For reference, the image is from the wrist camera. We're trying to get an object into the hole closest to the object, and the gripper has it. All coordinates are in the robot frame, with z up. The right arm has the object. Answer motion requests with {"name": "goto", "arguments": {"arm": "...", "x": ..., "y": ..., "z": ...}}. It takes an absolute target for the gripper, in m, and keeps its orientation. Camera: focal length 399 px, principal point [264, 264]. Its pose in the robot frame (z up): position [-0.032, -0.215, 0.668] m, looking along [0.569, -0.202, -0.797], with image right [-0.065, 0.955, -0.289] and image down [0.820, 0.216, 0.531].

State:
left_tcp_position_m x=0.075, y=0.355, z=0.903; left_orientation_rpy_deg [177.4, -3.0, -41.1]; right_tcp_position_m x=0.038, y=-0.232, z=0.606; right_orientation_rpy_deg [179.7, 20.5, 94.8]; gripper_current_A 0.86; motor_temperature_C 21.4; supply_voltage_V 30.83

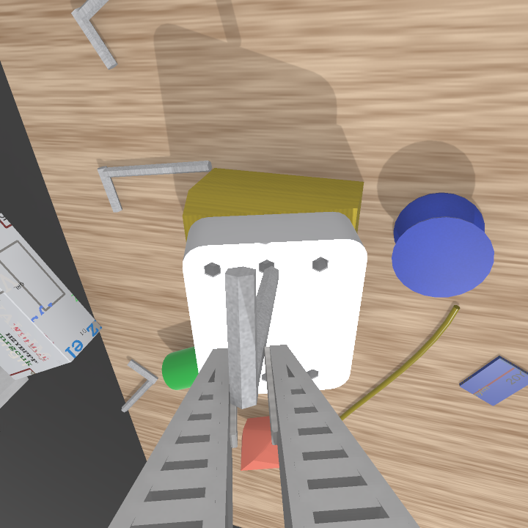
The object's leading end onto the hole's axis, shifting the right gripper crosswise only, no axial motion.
{"name": "goto", "arguments": {"arm": "right", "x": 0.042, "y": -0.233, "z": 0.606}}
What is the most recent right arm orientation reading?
[179.7, 20.5, 94.8]
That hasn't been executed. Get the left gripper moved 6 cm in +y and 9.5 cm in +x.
{"name": "goto", "arguments": {"arm": "left", "x": 0.170, "y": 0.415, "z": 0.903}}
